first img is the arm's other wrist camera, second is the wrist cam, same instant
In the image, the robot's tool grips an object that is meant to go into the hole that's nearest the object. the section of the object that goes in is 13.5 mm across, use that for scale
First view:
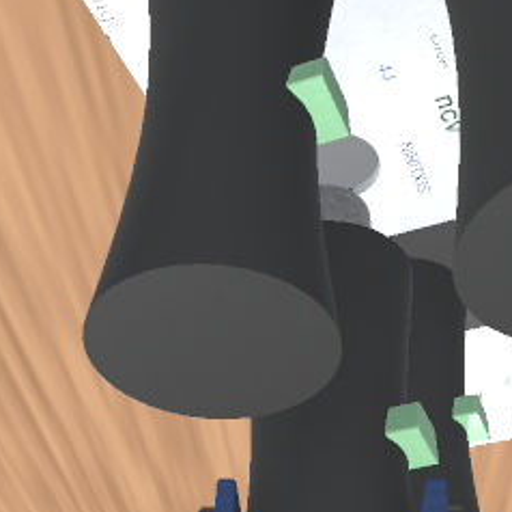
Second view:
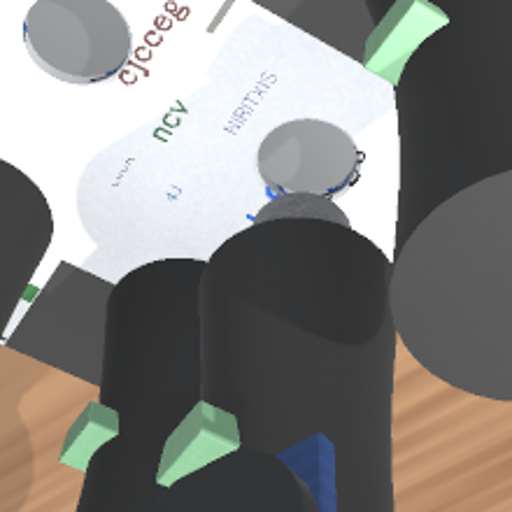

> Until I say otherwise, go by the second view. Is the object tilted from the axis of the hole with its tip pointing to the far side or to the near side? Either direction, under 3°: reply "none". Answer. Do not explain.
none
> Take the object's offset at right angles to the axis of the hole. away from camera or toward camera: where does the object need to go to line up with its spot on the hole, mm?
toward camera, 2 mm
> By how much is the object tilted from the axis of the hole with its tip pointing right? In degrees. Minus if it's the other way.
0.6
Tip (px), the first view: (326, 215)
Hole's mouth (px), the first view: (335, 169)
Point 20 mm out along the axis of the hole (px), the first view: (336, 263)
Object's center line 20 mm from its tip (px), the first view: (327, 319)
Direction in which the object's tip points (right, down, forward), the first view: [-0.01, -0.82, 0.58]
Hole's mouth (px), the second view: (306, 163)
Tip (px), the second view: (301, 230)
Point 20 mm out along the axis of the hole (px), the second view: (306, 254)
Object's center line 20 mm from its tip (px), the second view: (298, 336)
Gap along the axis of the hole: 12 mm
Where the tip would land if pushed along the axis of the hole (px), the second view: (302, 177)
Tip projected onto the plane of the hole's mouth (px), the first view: (325, 160)
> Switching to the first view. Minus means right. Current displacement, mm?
2 mm
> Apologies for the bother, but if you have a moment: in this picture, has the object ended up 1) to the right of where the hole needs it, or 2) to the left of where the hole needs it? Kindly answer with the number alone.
2
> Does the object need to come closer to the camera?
No.
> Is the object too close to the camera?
Yes.
